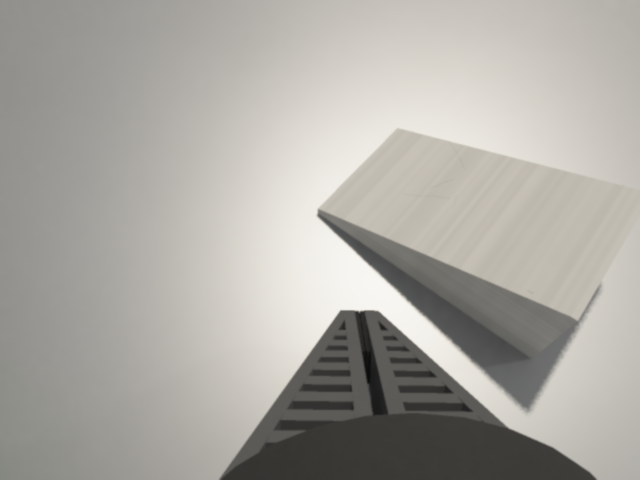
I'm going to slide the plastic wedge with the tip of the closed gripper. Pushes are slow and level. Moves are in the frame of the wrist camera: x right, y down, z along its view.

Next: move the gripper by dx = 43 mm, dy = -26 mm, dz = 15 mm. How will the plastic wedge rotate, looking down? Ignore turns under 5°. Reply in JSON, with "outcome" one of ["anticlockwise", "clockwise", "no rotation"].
{"outcome": "no rotation"}

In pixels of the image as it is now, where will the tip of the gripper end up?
(482, 242)

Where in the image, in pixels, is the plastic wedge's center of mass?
(493, 232)

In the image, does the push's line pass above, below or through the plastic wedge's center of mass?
Through it

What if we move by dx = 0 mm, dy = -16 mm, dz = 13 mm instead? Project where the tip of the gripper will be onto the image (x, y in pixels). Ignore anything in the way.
(355, 270)

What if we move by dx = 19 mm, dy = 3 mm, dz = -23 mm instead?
(439, 351)

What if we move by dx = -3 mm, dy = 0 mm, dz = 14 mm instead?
(347, 317)

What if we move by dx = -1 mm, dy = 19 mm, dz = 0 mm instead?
(356, 385)
